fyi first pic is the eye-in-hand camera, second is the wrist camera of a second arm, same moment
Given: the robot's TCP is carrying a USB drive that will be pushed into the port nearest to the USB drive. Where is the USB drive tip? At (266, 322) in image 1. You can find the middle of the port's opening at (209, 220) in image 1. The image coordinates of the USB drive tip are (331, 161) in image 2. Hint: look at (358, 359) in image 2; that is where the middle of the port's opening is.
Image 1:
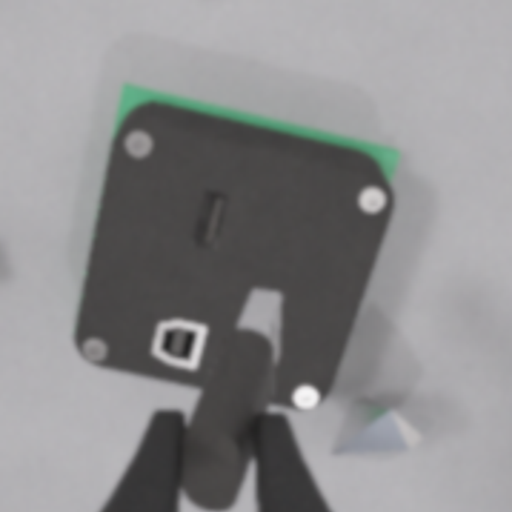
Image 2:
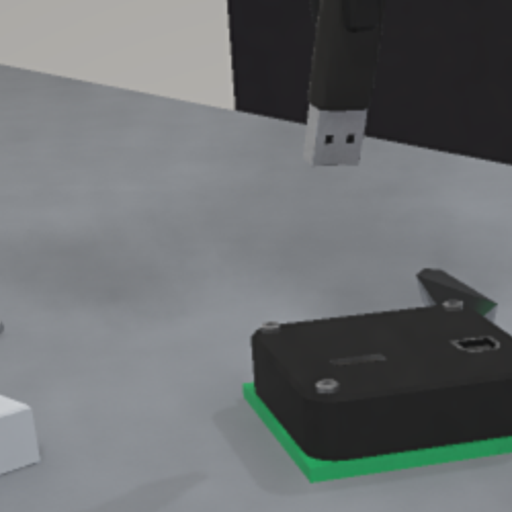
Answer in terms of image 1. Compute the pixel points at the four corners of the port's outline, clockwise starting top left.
(204, 189), (229, 195), (214, 250), (191, 245)
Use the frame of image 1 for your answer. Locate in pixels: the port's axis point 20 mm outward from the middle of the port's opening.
(206, 261)
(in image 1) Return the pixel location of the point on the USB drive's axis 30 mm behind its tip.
(217, 449)
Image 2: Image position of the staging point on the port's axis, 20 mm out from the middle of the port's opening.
(355, 270)
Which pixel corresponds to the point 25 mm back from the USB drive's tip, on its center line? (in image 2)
(347, 39)
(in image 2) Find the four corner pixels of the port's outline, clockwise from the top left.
(329, 360), (380, 353), (387, 359), (335, 366)
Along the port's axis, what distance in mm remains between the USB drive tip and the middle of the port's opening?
41.0 mm
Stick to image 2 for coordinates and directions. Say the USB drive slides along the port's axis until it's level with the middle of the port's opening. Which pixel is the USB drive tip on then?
(338, 348)
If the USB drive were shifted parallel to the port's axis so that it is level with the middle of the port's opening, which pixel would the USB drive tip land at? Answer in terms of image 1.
(259, 225)
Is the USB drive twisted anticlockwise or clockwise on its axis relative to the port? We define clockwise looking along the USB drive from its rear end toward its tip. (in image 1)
Anticlockwise
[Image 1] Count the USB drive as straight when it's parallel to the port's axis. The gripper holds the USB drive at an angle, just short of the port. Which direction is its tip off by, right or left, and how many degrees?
Right, 13.3 degrees
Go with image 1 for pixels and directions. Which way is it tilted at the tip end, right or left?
right
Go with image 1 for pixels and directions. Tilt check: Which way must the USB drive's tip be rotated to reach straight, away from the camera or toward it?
The tip must be rotated 4.5° away from the camera.
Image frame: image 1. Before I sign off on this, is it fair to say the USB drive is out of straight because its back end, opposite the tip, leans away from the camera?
Yes
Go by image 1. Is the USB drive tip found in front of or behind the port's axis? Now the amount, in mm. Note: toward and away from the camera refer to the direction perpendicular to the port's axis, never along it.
Behind, 0.8 mm
